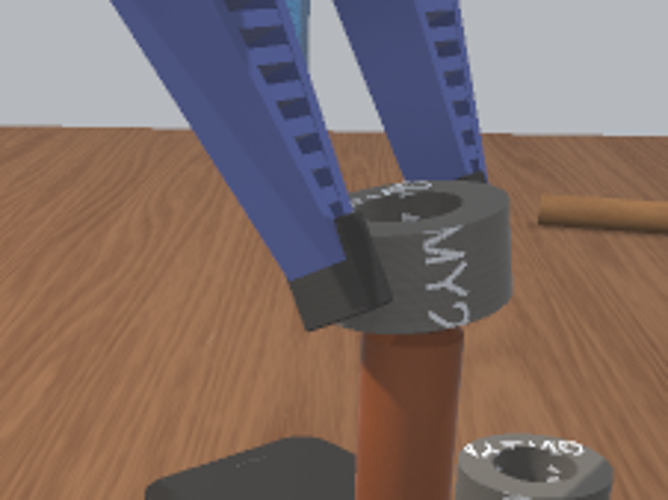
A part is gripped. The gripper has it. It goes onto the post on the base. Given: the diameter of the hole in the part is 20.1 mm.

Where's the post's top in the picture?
(413, 321)

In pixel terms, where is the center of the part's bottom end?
(414, 299)

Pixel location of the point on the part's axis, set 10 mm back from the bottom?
(410, 248)

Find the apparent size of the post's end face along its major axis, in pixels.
82

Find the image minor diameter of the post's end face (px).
25

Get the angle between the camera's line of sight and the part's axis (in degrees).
70

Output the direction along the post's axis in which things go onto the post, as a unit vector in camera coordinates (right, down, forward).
[0.00, 0.91, 0.41]

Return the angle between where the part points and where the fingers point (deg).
22

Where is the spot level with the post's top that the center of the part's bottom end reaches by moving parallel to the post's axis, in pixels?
(413, 321)

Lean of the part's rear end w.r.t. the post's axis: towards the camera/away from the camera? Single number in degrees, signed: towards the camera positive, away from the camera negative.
3

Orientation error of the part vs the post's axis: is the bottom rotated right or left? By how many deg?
7° right

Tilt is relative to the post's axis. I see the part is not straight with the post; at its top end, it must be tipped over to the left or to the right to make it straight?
It must be tipped to the right.

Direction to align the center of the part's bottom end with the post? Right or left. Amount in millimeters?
0 mm
